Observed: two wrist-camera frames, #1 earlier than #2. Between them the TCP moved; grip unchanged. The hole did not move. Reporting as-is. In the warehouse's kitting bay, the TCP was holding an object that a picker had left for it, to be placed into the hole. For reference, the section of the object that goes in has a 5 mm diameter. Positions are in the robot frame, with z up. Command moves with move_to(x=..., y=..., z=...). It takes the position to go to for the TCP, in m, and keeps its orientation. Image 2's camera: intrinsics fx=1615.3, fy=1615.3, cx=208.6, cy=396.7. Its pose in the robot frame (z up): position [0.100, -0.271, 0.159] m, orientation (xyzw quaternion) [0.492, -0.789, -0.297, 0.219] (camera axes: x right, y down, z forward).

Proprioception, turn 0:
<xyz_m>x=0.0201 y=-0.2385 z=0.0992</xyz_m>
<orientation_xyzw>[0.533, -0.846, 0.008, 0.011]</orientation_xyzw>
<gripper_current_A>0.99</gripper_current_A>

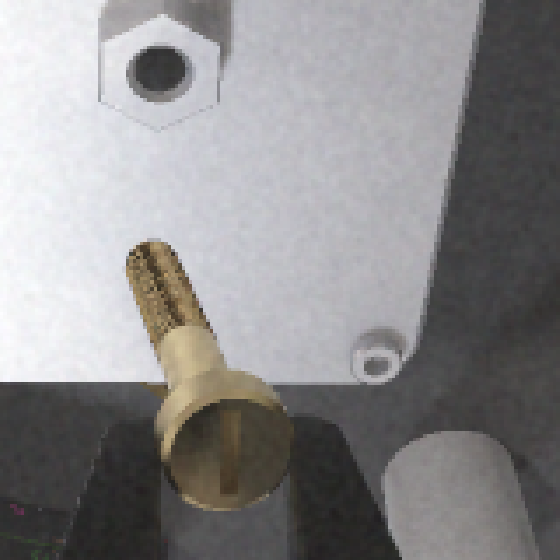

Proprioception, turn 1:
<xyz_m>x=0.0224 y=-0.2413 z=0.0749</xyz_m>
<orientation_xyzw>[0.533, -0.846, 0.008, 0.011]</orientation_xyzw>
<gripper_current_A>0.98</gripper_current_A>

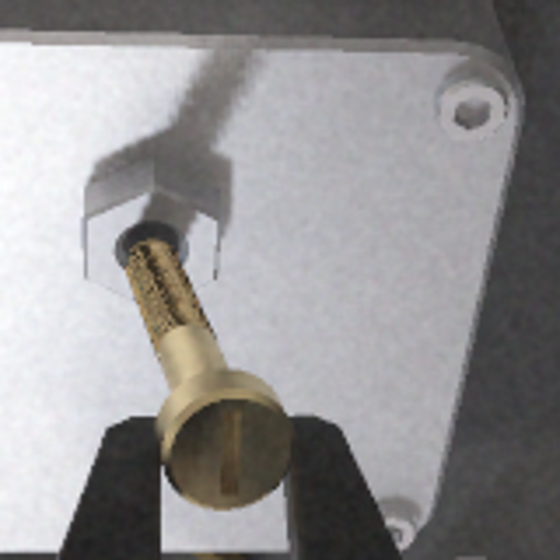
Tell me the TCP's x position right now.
0.0224

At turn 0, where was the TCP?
x=0.0201 y=-0.2385 z=0.0992

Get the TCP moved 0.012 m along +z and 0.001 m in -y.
move_to(x=0.0224, y=-0.2423, z=0.0869)
